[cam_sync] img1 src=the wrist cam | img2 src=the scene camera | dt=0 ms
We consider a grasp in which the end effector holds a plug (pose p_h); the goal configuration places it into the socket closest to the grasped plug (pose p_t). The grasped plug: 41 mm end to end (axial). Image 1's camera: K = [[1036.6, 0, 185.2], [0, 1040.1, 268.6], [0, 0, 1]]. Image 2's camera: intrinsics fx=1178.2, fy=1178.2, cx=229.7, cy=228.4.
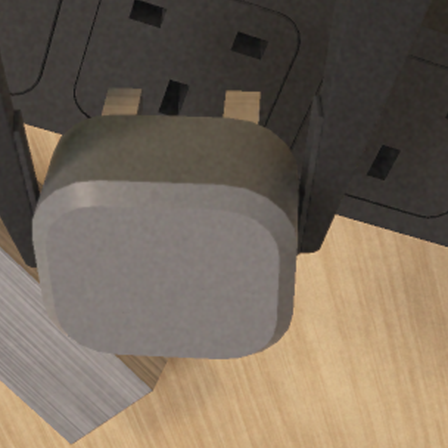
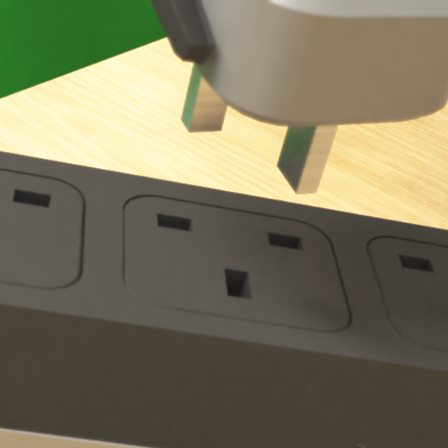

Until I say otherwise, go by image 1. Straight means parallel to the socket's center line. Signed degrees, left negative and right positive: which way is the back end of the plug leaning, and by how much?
-3°
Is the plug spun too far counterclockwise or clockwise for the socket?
Counterclockwise
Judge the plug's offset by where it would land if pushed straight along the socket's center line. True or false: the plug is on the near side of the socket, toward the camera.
False
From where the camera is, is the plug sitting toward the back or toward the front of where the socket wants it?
back
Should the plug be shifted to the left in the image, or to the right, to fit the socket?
It should be shifted to the left.
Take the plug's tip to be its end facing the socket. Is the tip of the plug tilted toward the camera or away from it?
toward
